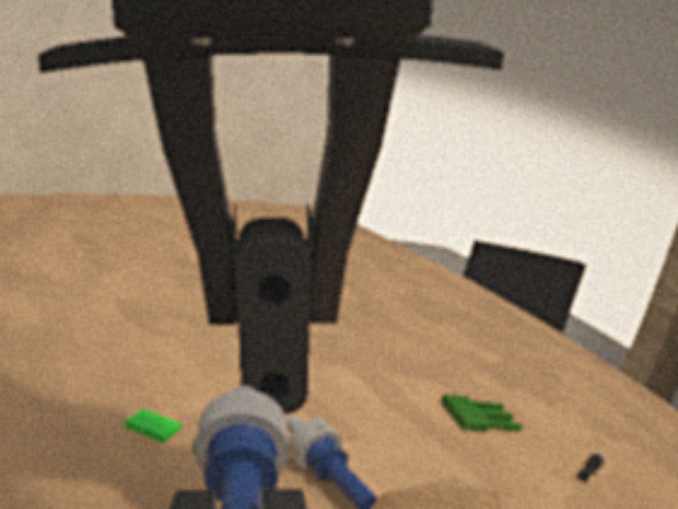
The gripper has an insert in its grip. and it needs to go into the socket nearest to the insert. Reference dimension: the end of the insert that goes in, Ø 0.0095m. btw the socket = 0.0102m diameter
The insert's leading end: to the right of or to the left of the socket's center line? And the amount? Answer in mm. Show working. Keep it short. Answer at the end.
Tip at [243, 398], socket at [274, 386]
Gap along the axis ≈ 0.5 mm
Pushed straight in, it lands at [243, 397]
Its miss has a component of 31.1 px to the left
Scale that way ≈ 3.12 px/mm
Offset = 31.1 / 3.12 = 10.0 mm
Final answer: 10.0 mm left
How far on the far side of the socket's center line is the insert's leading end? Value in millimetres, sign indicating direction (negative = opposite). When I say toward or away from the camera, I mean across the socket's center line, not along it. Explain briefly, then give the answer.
Tip at [243, 398], socket at [274, 386]
Gap along the axis ≈ 0.5 mm
Pushed straight in, it lands at [243, 397]
Its miss has a component of 11.0 px further from the camera
Scale that way ≈ 2.68 px/mm
Offset = 11.0 / 2.68 = 4.1 mm
Final answer: 4.1
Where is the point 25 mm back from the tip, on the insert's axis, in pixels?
[242, 441]
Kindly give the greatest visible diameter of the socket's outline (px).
32
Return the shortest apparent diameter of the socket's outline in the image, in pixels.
27
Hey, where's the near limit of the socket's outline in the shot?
[274, 372]
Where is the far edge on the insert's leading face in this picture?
[243, 410]
